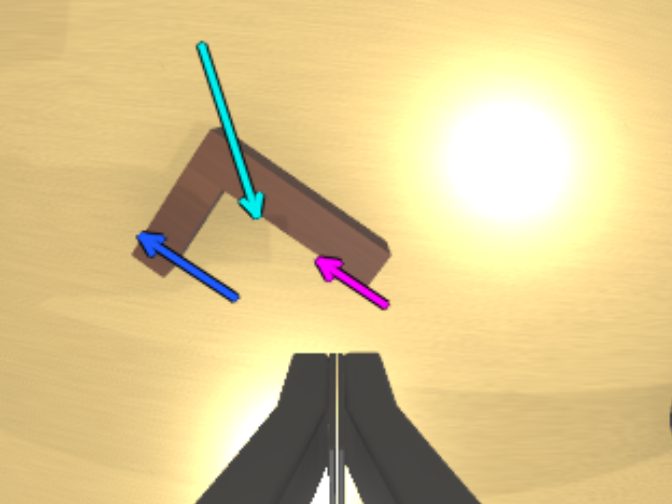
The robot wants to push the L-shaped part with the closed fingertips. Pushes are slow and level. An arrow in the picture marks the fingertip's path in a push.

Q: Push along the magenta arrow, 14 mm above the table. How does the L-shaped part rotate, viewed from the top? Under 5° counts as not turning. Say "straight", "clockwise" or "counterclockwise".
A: straight
